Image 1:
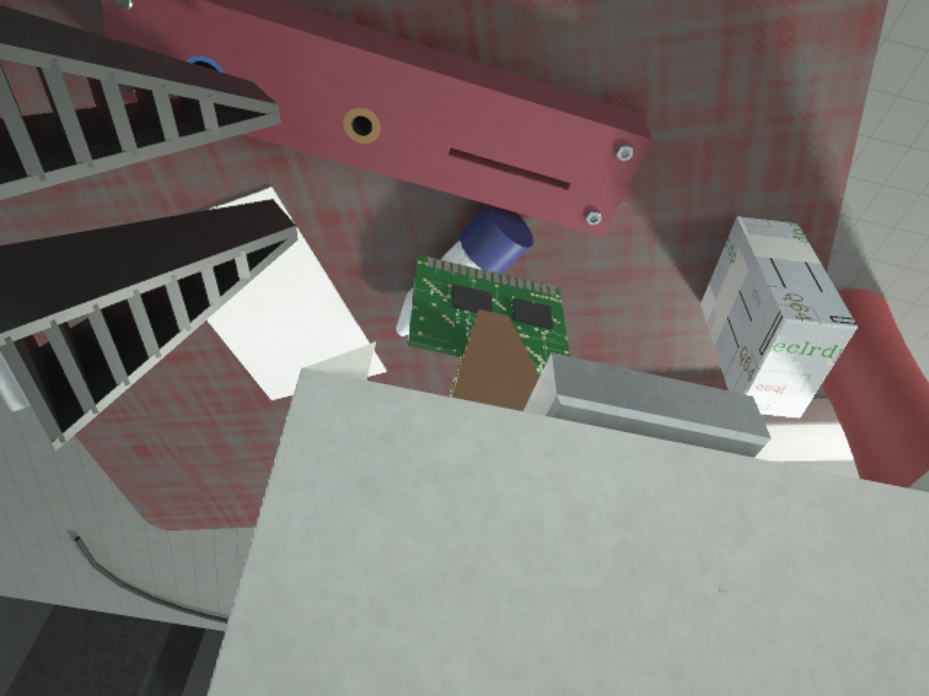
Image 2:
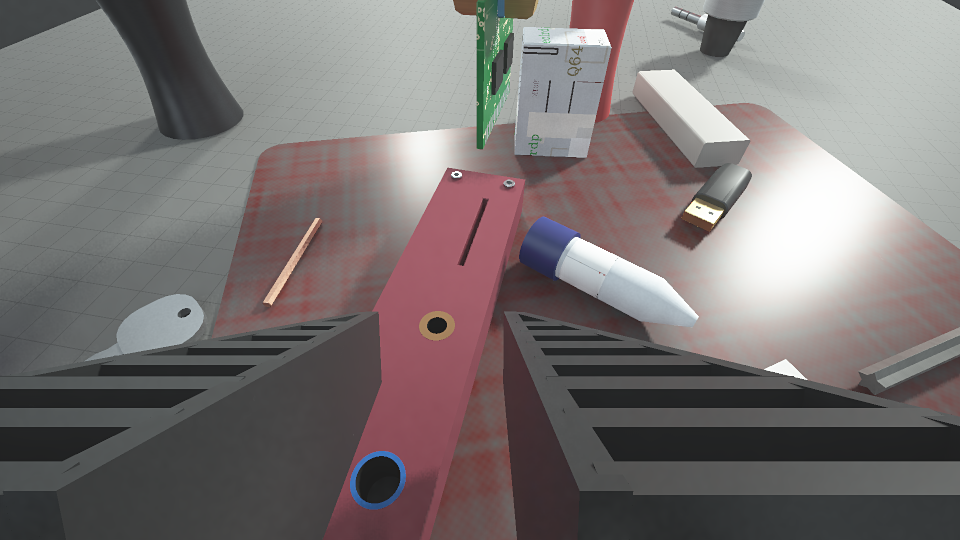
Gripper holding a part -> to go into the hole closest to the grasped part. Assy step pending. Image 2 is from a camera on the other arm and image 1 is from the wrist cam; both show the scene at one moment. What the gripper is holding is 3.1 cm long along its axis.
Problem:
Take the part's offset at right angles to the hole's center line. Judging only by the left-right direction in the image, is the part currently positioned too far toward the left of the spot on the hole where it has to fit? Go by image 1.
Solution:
Yes
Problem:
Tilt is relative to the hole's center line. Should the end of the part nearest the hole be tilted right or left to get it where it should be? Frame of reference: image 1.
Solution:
right
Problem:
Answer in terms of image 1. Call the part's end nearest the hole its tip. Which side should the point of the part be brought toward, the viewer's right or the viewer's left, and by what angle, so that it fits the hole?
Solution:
The viewer's right, 3°
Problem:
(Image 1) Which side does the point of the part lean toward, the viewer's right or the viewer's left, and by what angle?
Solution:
The viewer's left, 3°
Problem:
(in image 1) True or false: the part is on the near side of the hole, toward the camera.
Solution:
False
